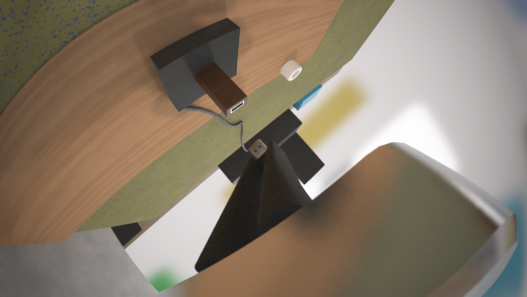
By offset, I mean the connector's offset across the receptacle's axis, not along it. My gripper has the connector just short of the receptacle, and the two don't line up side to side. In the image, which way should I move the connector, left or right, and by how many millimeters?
Right, 10.0 mm
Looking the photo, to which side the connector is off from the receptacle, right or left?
Left
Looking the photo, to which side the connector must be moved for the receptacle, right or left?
Right
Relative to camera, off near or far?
Far
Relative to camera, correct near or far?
Near
